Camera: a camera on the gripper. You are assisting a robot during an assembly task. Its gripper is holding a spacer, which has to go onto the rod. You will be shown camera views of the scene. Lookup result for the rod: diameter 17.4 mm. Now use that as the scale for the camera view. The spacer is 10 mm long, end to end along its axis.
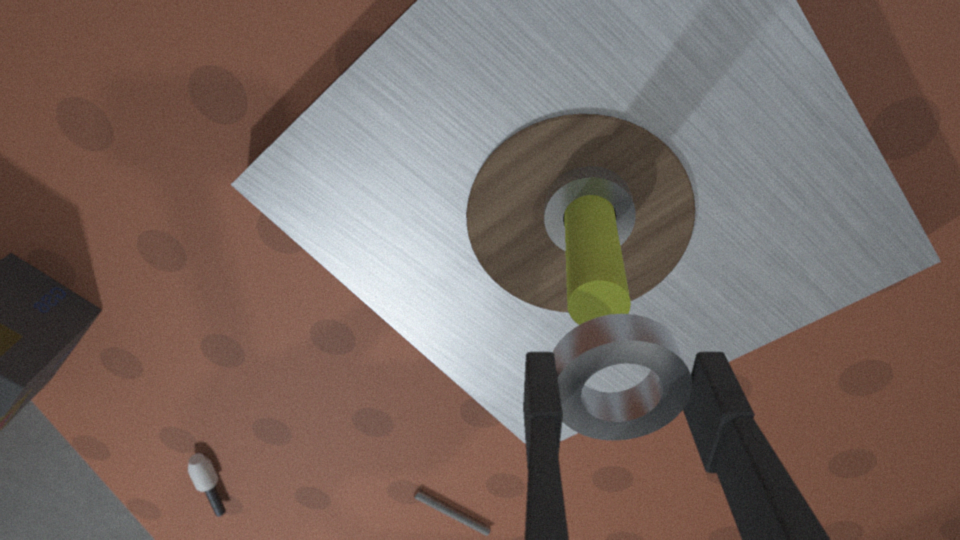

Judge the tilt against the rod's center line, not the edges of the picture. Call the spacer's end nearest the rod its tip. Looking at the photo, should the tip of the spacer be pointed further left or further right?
It should be pointed further right.
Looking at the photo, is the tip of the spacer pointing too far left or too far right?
It's pointing too far left.
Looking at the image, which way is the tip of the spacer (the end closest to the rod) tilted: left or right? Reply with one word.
left
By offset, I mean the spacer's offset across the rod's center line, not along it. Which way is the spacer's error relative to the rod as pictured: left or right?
Right
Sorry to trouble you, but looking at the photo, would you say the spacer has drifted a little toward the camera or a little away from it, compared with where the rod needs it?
toward
